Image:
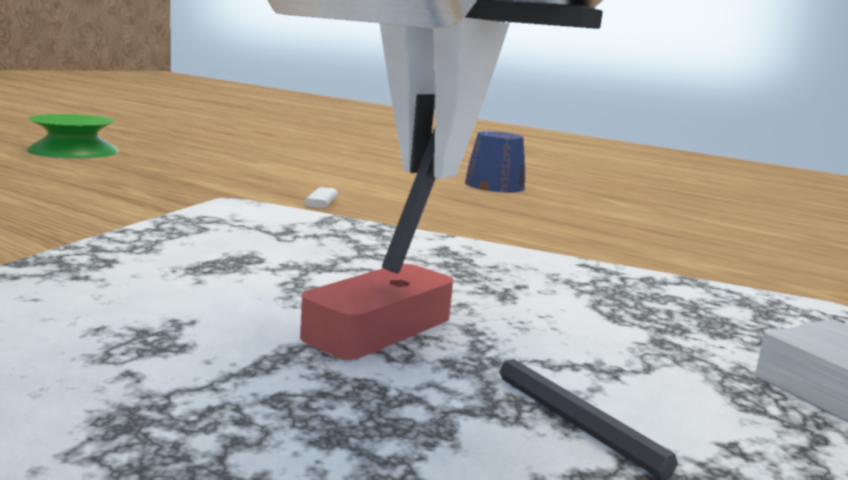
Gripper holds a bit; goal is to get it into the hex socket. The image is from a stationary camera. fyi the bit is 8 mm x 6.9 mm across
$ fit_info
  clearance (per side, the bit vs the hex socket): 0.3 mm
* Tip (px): x=390, y=270
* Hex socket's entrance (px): x=399, y=283
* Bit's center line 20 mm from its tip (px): x=409, y=219
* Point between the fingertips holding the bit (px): x=429, y=174
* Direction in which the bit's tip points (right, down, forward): [-0.36, 0.93, 0.02]
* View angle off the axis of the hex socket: 71°
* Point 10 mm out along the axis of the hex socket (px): x=401, y=257

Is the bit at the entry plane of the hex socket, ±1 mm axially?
No
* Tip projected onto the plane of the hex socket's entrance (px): x=388, y=288
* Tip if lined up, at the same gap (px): x=400, y=266

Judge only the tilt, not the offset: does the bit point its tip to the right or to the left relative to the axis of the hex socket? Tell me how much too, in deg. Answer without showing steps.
16° left

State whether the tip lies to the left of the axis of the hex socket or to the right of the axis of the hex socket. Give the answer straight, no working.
Left

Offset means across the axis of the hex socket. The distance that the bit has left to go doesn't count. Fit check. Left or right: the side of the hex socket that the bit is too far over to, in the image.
Left

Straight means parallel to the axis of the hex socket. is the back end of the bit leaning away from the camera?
yes

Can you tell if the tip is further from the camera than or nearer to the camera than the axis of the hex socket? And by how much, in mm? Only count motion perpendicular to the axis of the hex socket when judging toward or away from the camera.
6.3 mm nearer
